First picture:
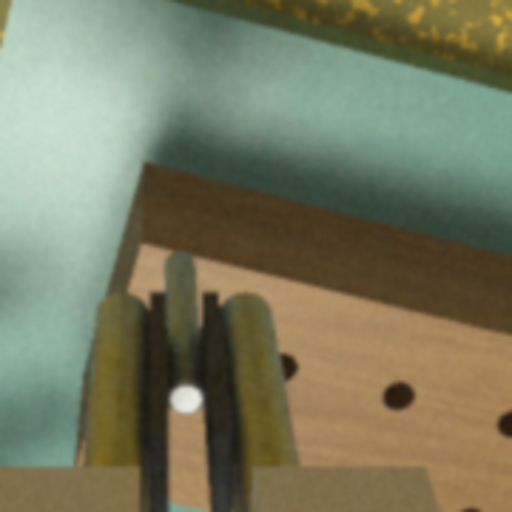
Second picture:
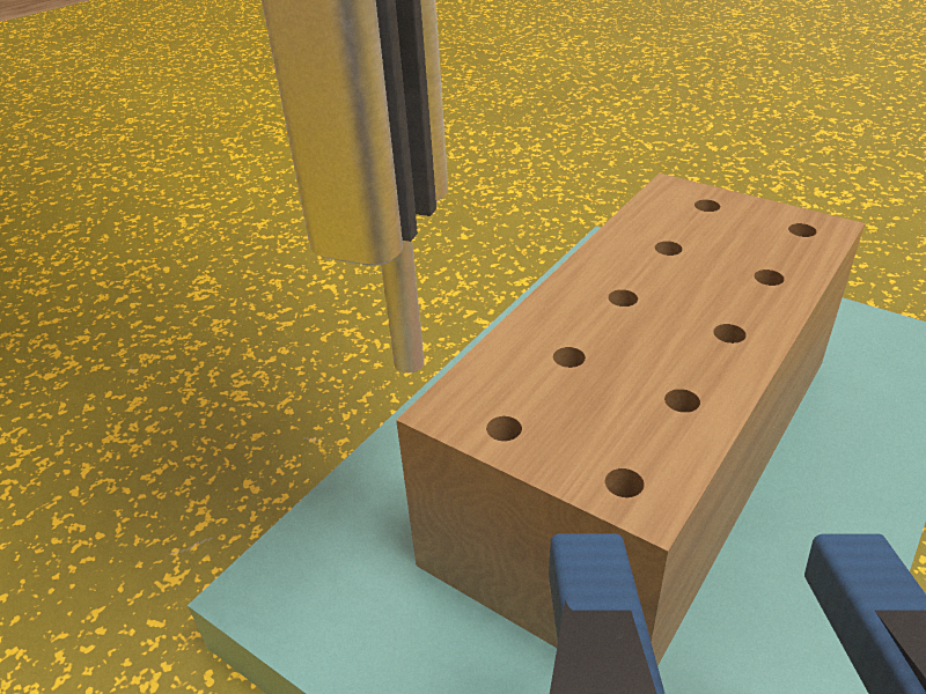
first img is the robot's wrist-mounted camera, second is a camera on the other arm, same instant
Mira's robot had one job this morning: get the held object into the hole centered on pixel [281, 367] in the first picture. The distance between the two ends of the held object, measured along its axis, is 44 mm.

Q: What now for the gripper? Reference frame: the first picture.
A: Move the held object 15 mm right and 25 mm farther from the camera. Then slide it straight in.
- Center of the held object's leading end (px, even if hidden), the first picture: (179, 264)
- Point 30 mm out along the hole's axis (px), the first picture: (298, 462)
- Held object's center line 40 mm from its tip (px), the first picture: (185, 386)
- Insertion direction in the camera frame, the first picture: [0.00, -0.43, 0.91]
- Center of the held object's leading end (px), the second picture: (409, 365)
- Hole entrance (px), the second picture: (569, 357)
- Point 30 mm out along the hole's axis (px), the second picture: (576, 208)
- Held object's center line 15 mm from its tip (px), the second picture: (400, 290)
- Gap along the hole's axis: 7 mm
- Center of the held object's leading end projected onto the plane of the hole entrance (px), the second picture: (413, 396)
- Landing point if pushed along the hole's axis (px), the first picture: (178, 246)
